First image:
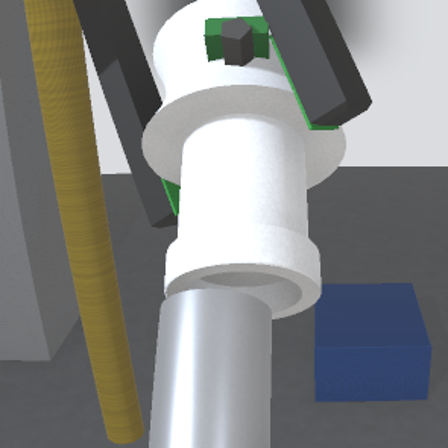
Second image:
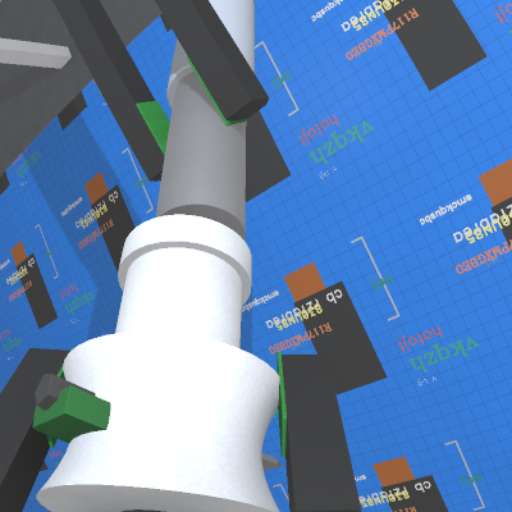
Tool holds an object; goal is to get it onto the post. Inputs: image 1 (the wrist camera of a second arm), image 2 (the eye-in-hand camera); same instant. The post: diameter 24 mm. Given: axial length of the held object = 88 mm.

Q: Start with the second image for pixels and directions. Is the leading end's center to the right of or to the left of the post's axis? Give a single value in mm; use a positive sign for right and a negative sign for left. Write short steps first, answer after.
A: Leading end at (187, 258), post at (199, 234)
Gap along the axis ≈ 4.7 mm
Pushed straight on, it lands at (188, 244)
Its miss has a component of 10.1 px left
Scale that way ≈ 3.76 px/mm
Offset = 10.1 / 3.76 = 2.7 mm
Answer: -2.7
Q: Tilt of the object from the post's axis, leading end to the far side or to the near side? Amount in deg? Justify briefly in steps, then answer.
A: Leading end at (187, 258)
50 mm back along its center line: (167, 438)
If it were straight, that would be at (174, 443)
The difference has a component of 4.2 px to the near side
At about 1.27 px/mm, that's 4.2 / 1.27 = 3.3 mm
Its rear end leans asin(3.3 / 50) = 4° that way, so its leading end points to the far side
Answer: 4 degrees to the far side
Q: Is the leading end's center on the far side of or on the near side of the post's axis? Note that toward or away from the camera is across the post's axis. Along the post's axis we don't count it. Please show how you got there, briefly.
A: The second image: leading end at (187, 258), post at (199, 234)
The first image: leading end at (242, 295), post at (216, 313)
Let g be the gap along the axis, d the offset away from the second image's camera, and s the offset to the right in the second image
s ≈ -2.7 mm
In the second image it looks 6.6 mm out along the axis: 0.79 g + 0.61 d + 0.01 s = 6.6
In the first image it looks 4.2 mm out along the axis: 0.91 g - 0.2 d - 0.35 s = 4.2
Solving: g = 4.6 mm, d = 4.9 mm
Answer: far side
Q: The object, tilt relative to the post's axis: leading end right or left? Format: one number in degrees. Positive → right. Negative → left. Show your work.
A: Leading end at (187, 258)
50 mm back along its center line: (167, 438)
If it were straight, that would be at (174, 443)
The difference has a component of 7.1 px left
At about 4.63 px/mm, that's 7.1 / 4.63 = 1.5 mm
Its rear end leans asin(1.5 / 50) = 2° that way, so its leading end points right
Answer: 2
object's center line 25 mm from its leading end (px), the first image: (243, 196)
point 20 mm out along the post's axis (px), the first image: (221, 233)
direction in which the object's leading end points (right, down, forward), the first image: [0.03, 0.92, -0.39]
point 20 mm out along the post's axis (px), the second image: (195, 299)
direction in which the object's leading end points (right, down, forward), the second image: [0.01, -0.71, 0.71]
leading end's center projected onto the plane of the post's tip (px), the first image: (242, 315)
